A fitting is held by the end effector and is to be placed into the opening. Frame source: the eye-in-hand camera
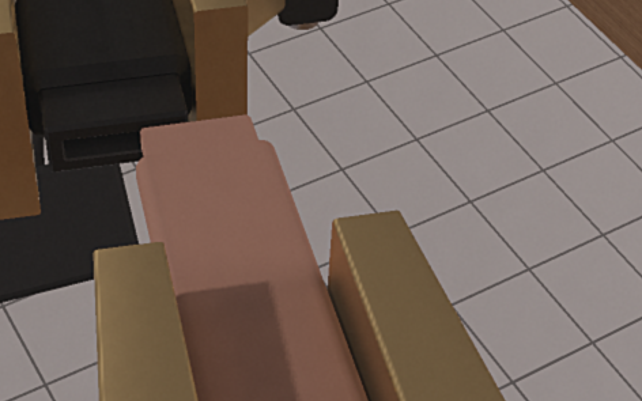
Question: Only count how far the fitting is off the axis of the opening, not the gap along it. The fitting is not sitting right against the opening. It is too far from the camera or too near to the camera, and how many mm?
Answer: Too near to the camera, by 4 mm.
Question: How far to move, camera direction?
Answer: 4 mm away from the camera.
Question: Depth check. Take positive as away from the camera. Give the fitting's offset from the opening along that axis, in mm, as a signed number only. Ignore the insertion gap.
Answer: -4
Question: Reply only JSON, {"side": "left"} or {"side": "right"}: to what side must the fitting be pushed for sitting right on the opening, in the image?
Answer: {"side": "left"}
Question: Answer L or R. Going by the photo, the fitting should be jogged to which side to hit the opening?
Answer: L
